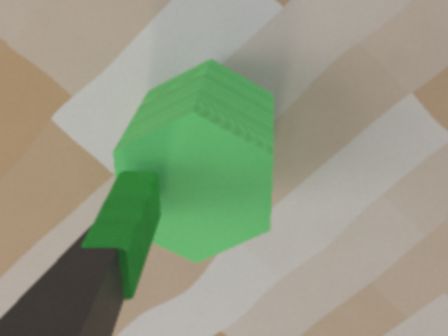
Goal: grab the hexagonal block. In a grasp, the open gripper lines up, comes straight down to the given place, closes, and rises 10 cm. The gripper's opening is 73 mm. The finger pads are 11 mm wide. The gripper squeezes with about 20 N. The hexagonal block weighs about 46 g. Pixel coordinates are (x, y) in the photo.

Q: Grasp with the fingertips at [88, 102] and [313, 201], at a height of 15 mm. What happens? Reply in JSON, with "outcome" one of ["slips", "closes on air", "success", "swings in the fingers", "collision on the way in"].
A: {"outcome": "success"}
